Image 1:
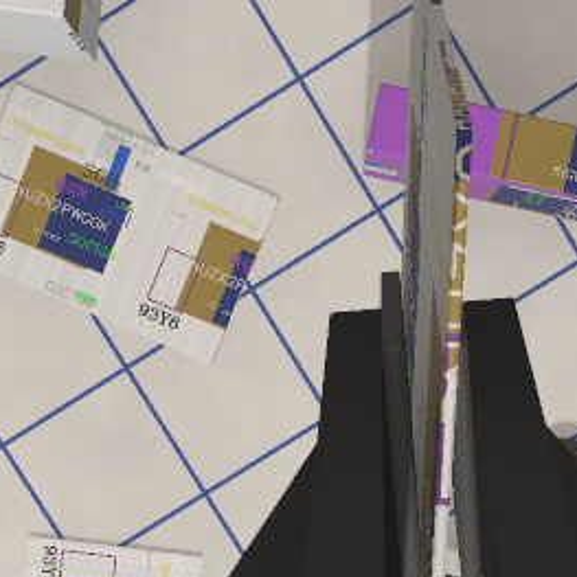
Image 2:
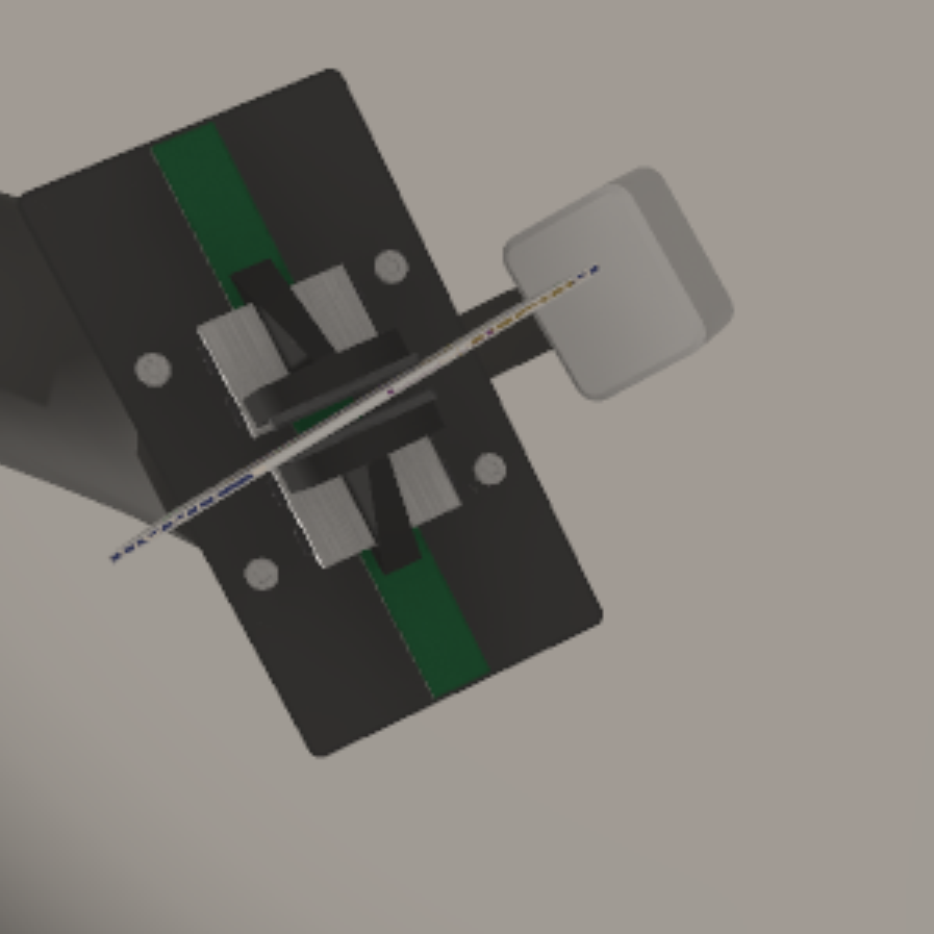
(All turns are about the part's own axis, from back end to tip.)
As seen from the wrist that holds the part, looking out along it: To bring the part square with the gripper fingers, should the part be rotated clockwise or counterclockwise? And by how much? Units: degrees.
counterclockwise, 6.7°
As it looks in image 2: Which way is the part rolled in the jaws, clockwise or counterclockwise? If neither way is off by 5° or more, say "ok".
counterclockwise
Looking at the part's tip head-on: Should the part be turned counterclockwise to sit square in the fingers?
no
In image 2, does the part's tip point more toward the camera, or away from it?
toward
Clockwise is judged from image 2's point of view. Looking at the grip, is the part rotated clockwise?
no
